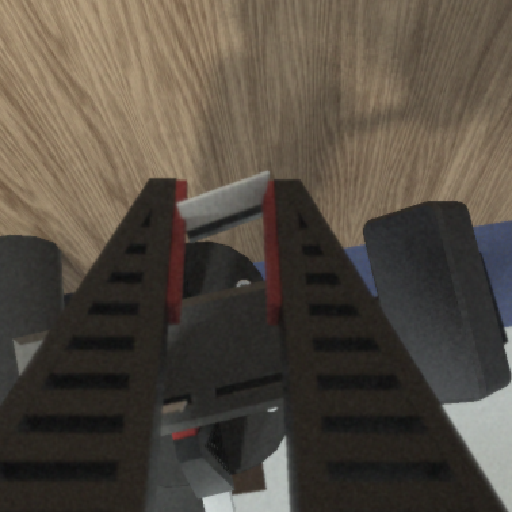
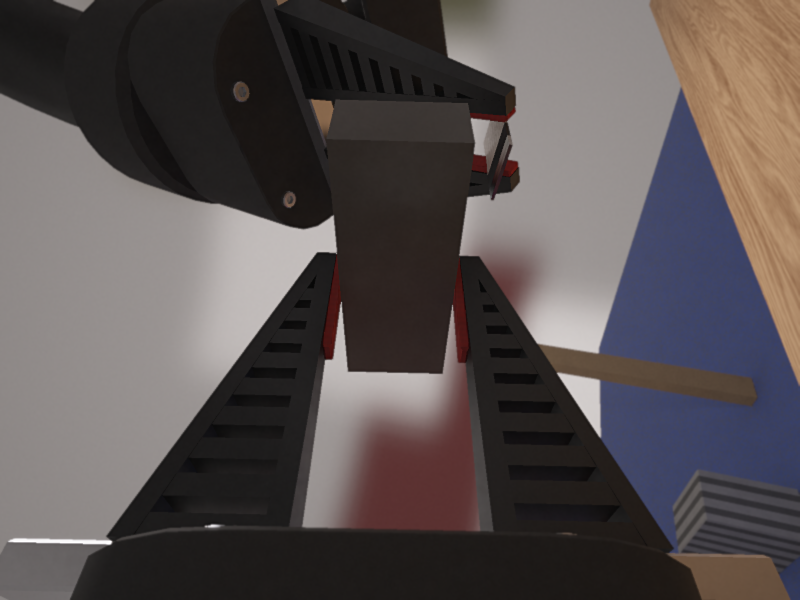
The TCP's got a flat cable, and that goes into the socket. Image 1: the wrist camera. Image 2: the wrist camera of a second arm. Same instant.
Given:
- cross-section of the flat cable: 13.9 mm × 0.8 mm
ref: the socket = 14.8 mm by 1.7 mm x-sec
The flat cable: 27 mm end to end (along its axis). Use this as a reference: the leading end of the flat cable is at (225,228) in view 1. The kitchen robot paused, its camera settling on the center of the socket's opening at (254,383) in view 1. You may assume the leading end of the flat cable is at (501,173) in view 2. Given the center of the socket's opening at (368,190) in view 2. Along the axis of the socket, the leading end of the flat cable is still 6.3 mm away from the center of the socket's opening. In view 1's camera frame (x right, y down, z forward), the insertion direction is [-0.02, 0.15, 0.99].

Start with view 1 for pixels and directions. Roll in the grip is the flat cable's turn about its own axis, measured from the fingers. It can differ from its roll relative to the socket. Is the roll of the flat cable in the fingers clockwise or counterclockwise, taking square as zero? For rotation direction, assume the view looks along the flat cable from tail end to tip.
counterclockwise

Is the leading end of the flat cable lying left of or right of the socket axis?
left

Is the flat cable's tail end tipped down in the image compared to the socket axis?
no

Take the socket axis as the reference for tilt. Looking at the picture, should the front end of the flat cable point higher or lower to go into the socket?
higher

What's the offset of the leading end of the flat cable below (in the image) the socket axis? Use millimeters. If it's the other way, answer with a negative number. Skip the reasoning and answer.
-28

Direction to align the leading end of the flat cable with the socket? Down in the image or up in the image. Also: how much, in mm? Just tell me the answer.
down, 28 mm

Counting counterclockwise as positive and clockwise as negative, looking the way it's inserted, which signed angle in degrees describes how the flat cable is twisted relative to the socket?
7°

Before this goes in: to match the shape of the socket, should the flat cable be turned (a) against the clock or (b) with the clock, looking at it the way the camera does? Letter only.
b
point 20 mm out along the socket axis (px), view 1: (260,390)
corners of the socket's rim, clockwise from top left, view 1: (214,388), (292,369), (294,378), (216,397)
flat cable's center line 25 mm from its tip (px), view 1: (223,191)
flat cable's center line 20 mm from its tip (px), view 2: (493,130)
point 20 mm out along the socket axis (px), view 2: (373,143)
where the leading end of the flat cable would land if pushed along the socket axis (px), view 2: (505,190)
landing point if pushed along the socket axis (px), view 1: (225,234)
